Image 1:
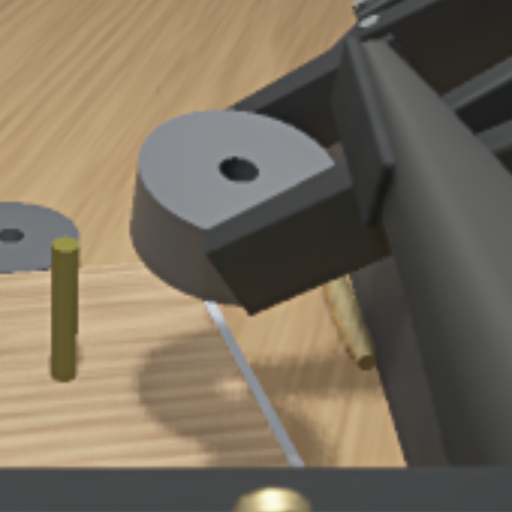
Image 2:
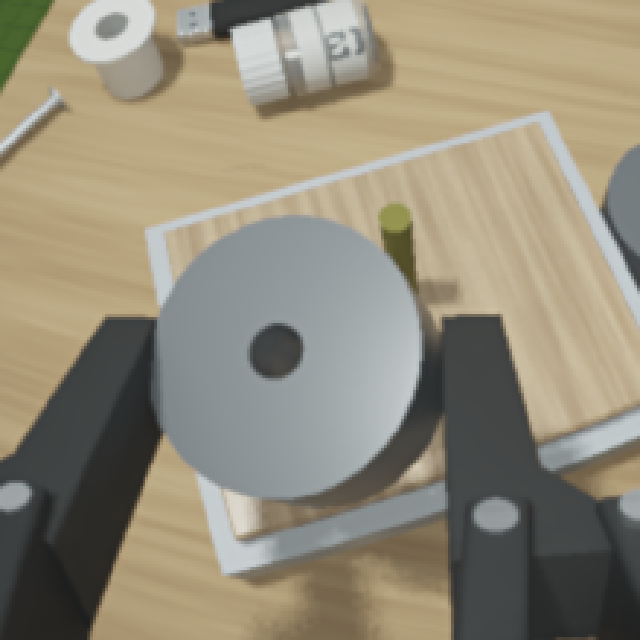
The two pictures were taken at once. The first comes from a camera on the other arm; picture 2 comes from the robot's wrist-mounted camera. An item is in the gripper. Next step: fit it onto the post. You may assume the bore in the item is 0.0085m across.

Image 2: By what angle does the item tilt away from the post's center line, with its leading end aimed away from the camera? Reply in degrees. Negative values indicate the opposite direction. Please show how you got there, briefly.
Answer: Leading end at (321, 380)
10 mm back along its center line: (299, 366)
If it were straight, that would be at (312, 361)
The difference has a component of 1.6 px towards the camera
At about 6.18 px/mm, that's 1.6 / 6.18 = 0.3 mm
Its upper end leans asin(0.3 / 10) = 2° that way, so its leading end points away from the camera
Answer: 2
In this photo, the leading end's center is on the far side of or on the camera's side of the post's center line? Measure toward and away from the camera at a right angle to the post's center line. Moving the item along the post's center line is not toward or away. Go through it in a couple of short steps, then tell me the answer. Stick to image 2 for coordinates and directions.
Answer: Image 2: leading end at (321, 380), post at (395, 216)
Image 1: leading end at (225, 237), post at (65, 244)
Let g be the gap along the axis, d the offset away from image 2's camera, and s the offset to the right in image 2
s ≈ -19.7 mm
In image 2 it looks -25.1 mm out along the axis: 0.48 g + 0.87 d + 0.11 s = -25.1
In image 1 it looks 2.2 mm out along the axis: 0.86 g - 0.07 d + 0.51 s = 2.2
Solving: g = 11.6 mm, d = -32.7 mm
Answer: Camera's side
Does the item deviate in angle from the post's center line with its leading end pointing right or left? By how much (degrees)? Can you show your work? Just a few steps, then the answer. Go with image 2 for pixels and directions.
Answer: Leading end at (321, 380)
10 mm back along its center line: (299, 366)
If it were straight, that would be at (312, 361)
The difference has a component of 13.6 px left
At about 6.53 px/mm, that's 13.6 / 6.53 = 2.1 mm
Its upper end leans asin(2.1 / 10) = 12° that way, so its leading end points right
Answer: 12° right
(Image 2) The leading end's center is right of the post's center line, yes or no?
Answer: No
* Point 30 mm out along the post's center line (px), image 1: (67, 129)
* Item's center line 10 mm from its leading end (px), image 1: (232, 203)
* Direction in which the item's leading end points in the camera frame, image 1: [-0.04, 0.81, 0.58]
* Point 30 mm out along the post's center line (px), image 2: (384, 129)
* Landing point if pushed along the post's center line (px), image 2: (331, 399)
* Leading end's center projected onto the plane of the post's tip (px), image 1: (222, 283)
